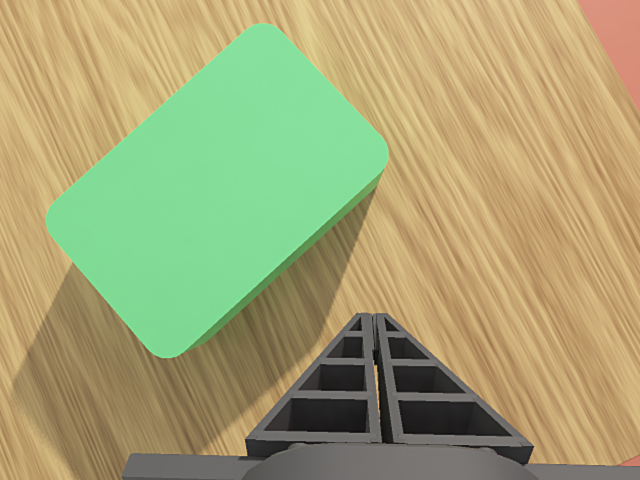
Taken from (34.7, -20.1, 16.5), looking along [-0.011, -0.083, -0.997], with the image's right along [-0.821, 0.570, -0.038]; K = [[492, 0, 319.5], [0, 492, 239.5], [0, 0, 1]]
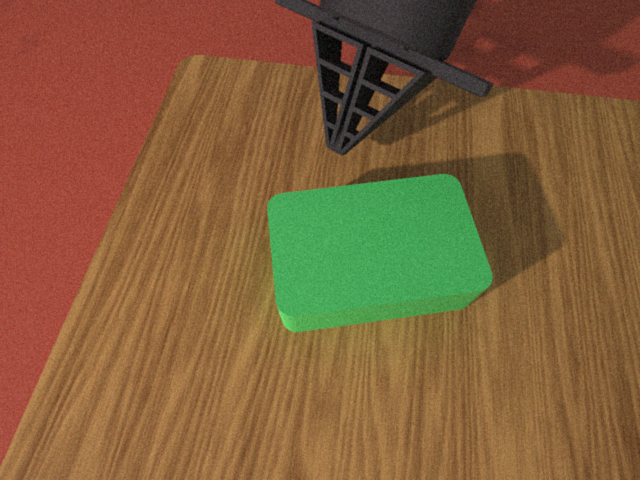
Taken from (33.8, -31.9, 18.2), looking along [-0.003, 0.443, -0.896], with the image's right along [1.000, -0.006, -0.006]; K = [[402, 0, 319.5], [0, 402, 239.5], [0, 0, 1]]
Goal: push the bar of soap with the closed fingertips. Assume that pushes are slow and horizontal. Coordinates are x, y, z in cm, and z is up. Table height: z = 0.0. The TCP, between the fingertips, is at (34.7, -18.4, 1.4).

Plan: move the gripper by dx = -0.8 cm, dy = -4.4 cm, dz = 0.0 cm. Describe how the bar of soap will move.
It slides, and turns counterclockwise by about 15° (seen from above).

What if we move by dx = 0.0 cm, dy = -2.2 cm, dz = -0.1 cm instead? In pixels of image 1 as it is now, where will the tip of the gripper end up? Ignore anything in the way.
(330, 262)
